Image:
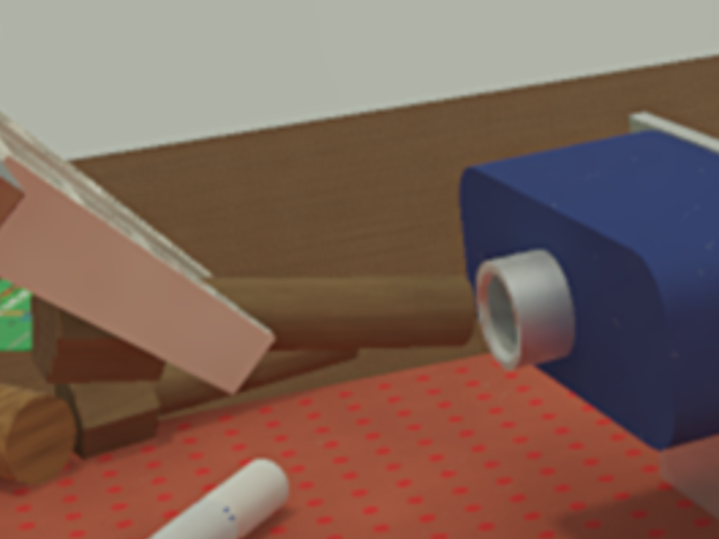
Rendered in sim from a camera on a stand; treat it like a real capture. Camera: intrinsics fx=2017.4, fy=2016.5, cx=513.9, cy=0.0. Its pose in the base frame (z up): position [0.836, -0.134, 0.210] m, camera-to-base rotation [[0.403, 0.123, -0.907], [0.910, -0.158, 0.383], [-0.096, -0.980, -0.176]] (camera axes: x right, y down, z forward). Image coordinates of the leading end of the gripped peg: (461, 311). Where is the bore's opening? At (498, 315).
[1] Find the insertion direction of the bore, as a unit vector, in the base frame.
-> [0.00, 1.00, 0.00]

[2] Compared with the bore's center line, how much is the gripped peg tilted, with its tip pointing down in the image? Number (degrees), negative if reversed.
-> 11

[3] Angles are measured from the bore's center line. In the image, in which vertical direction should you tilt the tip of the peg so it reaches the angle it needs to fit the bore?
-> Up

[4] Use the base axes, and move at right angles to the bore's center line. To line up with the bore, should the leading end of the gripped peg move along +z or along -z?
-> -z

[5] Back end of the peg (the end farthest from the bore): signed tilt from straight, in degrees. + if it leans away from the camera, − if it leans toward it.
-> -6°

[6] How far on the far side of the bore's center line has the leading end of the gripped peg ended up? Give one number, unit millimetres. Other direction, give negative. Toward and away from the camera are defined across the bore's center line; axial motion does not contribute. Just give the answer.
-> -2.8

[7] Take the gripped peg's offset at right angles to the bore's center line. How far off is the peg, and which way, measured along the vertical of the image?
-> 2.7 mm toward the top

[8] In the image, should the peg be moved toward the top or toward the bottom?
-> Bottom
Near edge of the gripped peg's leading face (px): (475, 308)
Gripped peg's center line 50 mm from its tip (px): (231, 314)
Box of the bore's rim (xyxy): [482, 276, 514, 355]
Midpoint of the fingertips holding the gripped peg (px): (232, 340)
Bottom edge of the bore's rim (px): (507, 355)
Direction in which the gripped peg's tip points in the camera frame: [0.90, 0.05, 0.44]
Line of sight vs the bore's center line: 70°
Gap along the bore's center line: 8.8 mm
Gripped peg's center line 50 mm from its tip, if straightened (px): (230, 365)
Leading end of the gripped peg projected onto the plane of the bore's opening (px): (499, 302)
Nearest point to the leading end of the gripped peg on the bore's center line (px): (459, 325)
